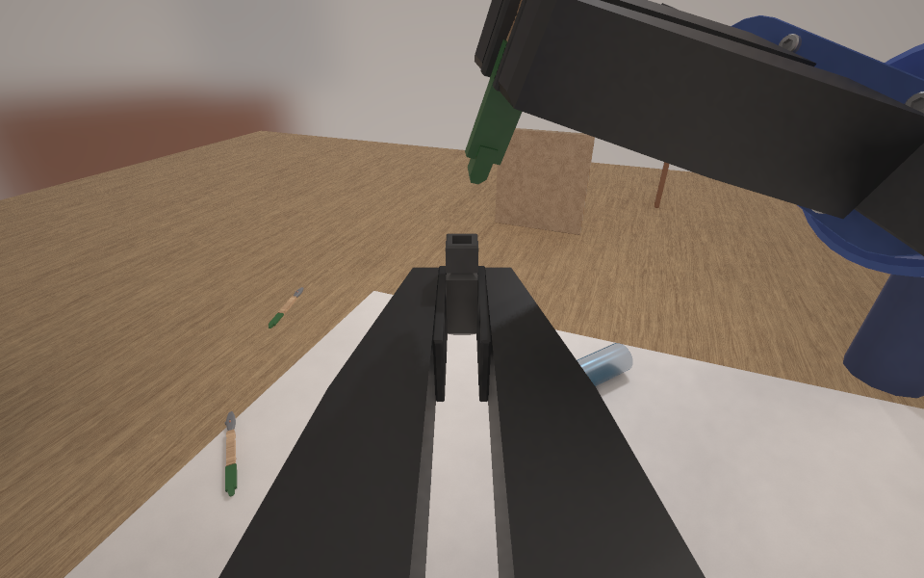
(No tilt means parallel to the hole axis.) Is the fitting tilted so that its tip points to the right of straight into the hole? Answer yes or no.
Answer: no
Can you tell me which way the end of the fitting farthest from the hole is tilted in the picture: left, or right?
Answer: Right
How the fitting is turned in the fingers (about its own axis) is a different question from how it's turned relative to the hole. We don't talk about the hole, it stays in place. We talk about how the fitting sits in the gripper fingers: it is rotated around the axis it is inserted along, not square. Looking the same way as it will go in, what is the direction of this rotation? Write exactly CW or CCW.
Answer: CW
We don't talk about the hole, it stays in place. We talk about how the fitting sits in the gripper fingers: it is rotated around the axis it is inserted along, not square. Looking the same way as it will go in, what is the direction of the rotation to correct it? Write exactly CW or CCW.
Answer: CCW
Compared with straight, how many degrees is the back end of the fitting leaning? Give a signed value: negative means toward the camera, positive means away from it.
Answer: -10°
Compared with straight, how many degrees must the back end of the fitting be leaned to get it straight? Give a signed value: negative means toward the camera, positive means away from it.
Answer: +10°
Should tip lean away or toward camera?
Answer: toward
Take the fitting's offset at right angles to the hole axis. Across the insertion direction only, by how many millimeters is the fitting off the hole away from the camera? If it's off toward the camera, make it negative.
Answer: +2.8 mm
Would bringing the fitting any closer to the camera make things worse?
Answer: No
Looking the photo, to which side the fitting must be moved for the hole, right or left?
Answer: Left
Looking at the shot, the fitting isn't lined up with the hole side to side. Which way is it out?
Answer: Right
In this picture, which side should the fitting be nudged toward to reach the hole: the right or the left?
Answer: It should be nudged toward the left.
